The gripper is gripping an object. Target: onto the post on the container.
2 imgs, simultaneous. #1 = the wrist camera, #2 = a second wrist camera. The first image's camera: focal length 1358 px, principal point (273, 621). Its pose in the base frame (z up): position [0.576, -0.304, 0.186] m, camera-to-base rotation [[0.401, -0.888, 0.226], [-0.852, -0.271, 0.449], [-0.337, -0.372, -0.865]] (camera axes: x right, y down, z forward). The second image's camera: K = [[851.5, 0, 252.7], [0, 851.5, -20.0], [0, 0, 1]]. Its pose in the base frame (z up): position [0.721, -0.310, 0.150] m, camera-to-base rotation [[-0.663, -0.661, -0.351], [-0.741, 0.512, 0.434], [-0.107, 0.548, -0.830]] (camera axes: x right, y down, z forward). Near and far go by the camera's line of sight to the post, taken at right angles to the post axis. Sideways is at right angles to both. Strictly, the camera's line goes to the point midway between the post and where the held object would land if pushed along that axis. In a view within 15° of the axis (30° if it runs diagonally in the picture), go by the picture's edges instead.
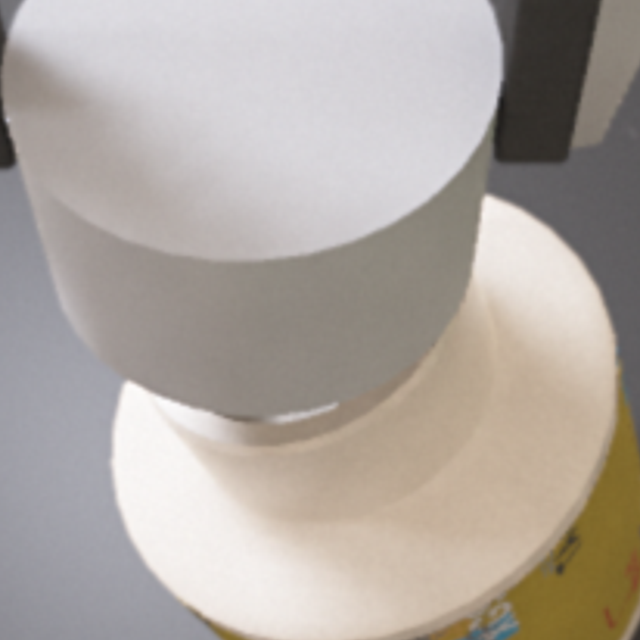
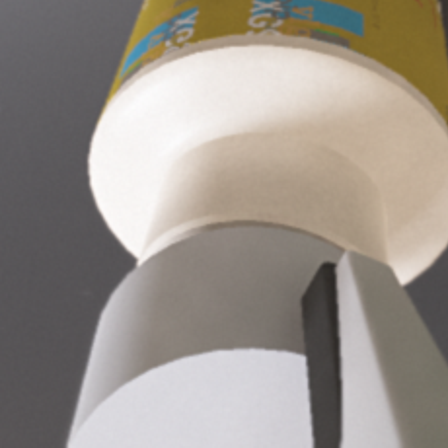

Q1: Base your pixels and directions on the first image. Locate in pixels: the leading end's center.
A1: (262, 236)
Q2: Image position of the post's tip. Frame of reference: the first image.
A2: (291, 295)
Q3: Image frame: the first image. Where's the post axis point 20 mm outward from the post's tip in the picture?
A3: (223, 175)
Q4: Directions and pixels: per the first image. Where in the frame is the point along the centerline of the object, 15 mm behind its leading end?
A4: (255, 130)
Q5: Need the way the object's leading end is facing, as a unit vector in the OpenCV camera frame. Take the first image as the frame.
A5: [0.04, 0.41, 0.91]
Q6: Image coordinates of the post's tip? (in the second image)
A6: (260, 304)
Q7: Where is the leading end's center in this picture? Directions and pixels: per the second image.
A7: (250, 360)
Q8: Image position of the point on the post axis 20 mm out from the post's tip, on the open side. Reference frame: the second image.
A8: (245, 435)
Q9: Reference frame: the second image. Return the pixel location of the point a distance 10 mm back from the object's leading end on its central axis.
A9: (249, 415)
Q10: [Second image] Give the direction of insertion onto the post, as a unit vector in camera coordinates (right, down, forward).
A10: [0.11, -0.55, 0.83]
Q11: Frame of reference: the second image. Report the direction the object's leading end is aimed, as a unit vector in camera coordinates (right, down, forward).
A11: [0.00, -0.29, 0.96]
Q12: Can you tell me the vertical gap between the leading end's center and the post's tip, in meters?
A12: 0.010
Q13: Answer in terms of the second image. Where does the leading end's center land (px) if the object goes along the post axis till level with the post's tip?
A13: (256, 302)
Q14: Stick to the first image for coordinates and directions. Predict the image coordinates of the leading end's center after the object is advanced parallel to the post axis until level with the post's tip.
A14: (292, 290)
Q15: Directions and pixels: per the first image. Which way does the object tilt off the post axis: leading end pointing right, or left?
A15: left
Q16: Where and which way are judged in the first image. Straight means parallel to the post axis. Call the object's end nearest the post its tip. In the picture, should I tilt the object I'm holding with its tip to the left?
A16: No
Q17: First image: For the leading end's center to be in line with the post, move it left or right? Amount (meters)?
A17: 0.000 m
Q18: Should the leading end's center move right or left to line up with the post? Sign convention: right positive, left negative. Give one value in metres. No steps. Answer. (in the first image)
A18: 0.000
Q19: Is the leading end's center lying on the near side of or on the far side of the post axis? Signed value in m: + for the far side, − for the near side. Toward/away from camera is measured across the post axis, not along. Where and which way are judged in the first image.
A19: 0.000
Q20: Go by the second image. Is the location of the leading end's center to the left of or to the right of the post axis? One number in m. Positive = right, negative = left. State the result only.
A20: -0.001
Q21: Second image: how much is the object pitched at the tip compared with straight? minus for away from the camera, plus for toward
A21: -17°
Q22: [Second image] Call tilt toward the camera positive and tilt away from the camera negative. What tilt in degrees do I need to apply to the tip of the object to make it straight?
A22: +17°
